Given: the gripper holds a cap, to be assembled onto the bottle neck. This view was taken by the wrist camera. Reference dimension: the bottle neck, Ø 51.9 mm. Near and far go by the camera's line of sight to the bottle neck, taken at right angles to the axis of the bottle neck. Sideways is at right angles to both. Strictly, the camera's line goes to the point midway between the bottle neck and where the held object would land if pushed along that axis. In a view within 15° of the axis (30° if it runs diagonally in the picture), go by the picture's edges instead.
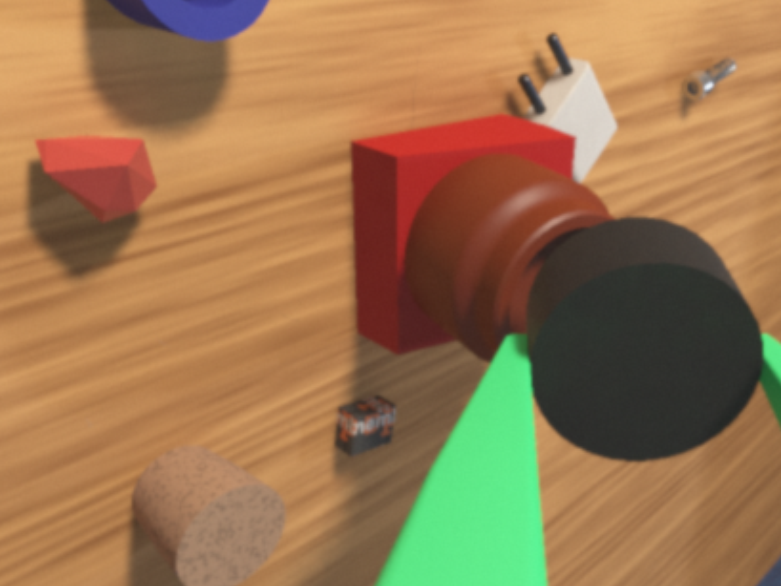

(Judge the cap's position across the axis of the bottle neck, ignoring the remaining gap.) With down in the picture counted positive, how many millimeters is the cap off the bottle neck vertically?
-4.6 mm
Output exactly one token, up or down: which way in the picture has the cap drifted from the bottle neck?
up
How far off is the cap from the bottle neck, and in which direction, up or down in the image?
4.6 mm up
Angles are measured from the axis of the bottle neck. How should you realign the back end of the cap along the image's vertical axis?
Tilt it up
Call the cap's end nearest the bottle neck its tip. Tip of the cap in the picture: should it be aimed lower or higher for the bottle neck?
lower
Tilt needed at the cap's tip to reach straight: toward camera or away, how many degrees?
Toward, 27°
